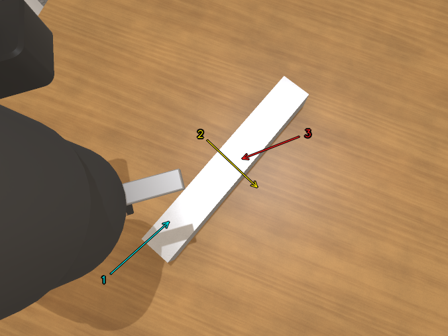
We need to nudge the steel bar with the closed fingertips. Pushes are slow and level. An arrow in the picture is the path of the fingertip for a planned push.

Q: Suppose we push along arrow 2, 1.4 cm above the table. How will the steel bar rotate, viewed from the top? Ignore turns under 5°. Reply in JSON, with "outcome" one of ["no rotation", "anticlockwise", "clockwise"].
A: {"outcome": "clockwise"}
